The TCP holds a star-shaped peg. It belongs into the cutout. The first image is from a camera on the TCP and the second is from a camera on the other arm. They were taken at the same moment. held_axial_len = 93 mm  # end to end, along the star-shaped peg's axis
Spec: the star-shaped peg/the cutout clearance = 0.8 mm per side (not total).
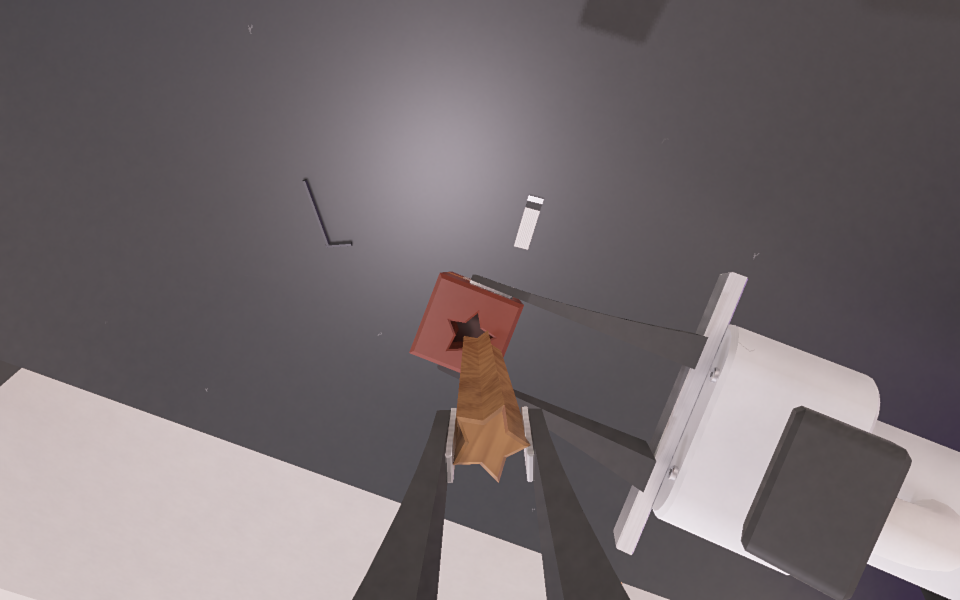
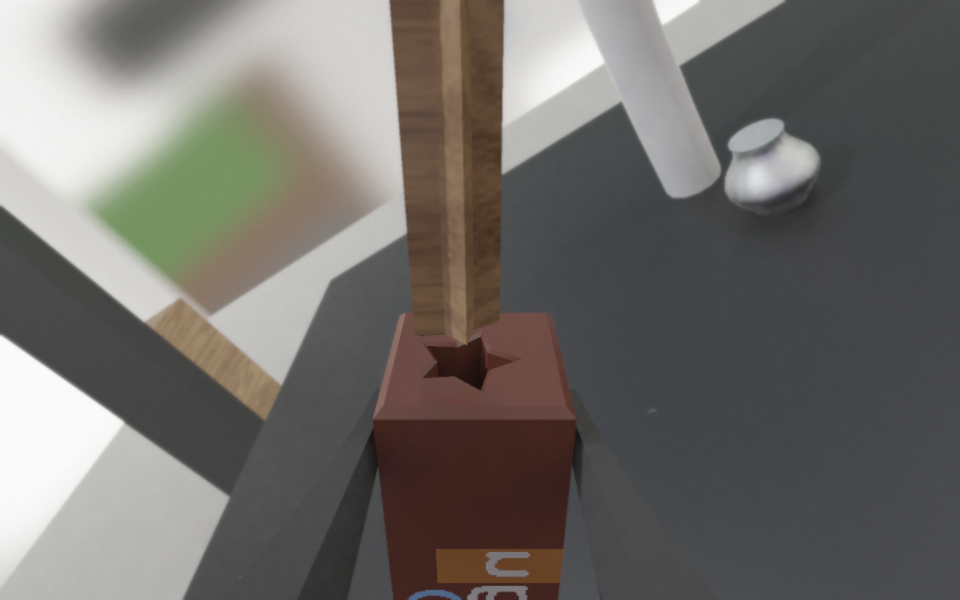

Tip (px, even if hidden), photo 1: (480, 349)
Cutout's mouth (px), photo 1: (469, 336)
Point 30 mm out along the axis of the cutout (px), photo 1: (464, 348)
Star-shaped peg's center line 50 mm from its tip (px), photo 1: (483, 383)
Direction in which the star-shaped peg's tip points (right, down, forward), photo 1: [-0.02, -0.08, 1.00]
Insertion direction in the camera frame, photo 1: [0.02, -0.06, 1.00]
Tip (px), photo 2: (454, 323)
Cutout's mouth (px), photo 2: (465, 358)
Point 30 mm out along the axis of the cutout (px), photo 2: (462, 184)
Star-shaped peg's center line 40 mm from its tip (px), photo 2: (444, 35)
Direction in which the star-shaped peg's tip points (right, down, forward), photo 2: [0.00, 0.86, 0.50]
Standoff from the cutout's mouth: 10 mm
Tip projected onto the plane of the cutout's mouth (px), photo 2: (455, 375)
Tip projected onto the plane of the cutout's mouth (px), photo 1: (480, 345)
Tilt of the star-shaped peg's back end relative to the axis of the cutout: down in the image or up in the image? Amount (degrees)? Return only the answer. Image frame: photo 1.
Down, 1°
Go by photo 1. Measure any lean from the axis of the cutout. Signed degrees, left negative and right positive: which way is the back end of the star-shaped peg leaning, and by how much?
+2°
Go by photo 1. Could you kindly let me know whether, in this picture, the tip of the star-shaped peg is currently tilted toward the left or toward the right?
The tip is tilted toward the left.
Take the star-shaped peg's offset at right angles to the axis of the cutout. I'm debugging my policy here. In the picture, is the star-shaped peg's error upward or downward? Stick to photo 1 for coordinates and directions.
Downward
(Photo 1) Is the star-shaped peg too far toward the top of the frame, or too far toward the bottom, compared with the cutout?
Too far toward the bottom
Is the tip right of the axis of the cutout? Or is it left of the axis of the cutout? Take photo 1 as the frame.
Right
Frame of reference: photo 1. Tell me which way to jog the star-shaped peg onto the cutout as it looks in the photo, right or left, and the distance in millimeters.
Left, 4 millimeters
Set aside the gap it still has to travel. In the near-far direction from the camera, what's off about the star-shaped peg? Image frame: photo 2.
It's too near the camera.
